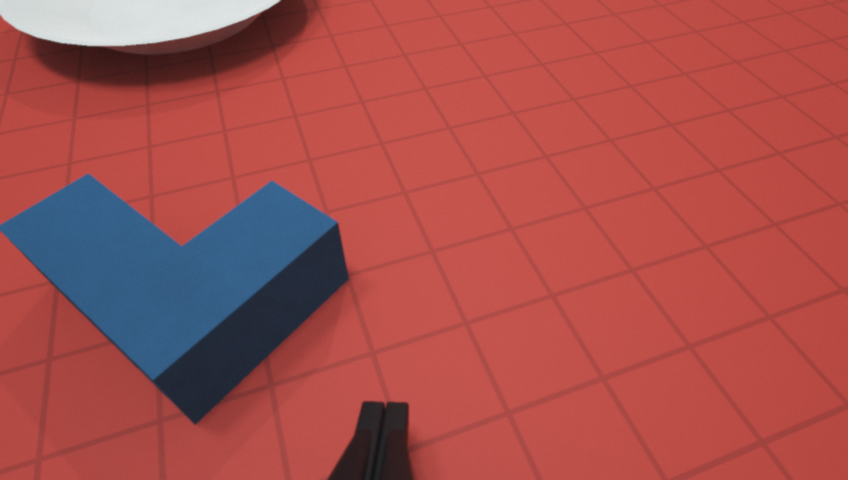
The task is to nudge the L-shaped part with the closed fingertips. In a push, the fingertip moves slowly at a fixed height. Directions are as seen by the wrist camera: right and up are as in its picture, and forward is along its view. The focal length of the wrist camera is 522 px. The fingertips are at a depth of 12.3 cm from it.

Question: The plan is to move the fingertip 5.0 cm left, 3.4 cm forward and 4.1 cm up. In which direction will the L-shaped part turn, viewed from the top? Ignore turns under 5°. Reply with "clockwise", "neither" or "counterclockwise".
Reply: counterclockwise

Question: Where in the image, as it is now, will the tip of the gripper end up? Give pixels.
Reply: (226, 242)

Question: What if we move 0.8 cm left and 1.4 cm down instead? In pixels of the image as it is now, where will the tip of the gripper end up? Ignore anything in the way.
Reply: (350, 477)

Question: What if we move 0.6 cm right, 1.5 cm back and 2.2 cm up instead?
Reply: (409, 335)
